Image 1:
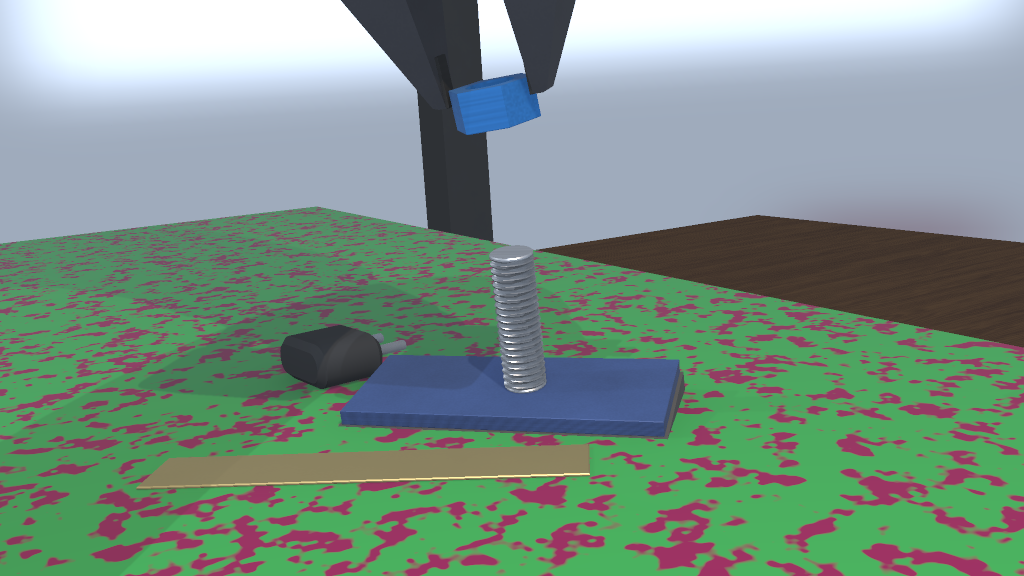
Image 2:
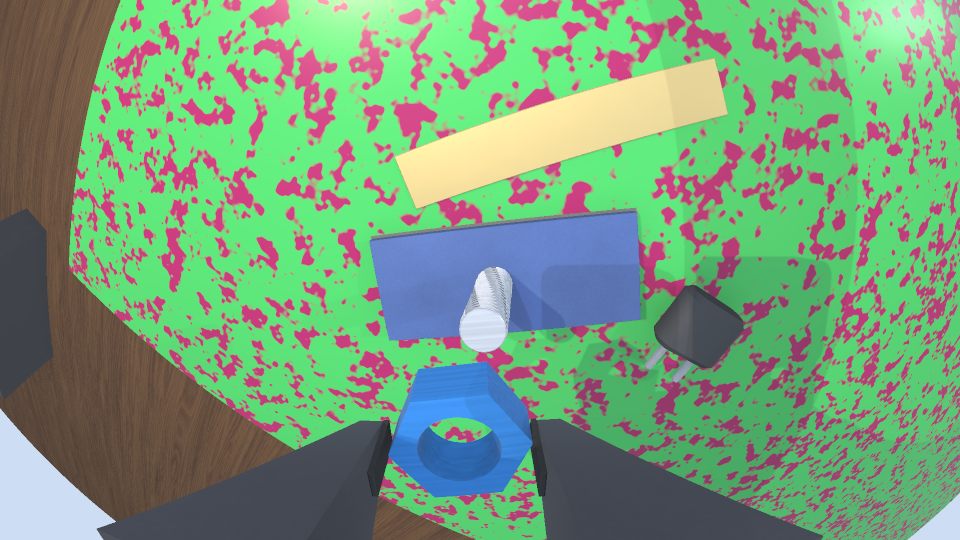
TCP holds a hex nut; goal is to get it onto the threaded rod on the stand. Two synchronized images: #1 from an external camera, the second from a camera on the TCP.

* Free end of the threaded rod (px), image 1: (511, 251)
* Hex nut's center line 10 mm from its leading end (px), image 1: (492, 93)
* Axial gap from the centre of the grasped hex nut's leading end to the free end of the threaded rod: 44.7 mm
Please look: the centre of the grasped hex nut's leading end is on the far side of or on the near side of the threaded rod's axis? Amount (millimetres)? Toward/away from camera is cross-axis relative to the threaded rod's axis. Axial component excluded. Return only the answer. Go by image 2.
Far side, 0.9 mm
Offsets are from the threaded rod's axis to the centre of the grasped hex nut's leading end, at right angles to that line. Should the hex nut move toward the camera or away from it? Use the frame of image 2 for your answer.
toward
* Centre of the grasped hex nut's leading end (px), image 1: (498, 123)
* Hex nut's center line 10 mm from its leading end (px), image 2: (459, 440)
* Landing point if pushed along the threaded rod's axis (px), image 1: (512, 251)
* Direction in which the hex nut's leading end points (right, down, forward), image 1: [0.21, 0.93, 0.30]
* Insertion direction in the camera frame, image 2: [0.11, -0.27, 0.96]
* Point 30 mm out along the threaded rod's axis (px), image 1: (501, 167)
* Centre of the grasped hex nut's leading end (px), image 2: (461, 413)
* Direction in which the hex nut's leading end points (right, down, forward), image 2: [-0.01, -0.26, 0.96]
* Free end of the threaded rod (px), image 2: (482, 331)
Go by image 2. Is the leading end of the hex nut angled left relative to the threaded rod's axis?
Yes
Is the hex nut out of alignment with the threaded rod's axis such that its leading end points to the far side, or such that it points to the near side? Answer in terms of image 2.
Far side
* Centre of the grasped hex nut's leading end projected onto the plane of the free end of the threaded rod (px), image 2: (481, 333)
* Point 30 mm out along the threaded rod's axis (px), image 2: (470, 378)
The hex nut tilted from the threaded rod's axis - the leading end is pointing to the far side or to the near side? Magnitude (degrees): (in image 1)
Near side, 2.3°
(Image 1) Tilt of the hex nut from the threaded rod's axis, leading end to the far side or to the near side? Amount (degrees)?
Near side, 2.3°
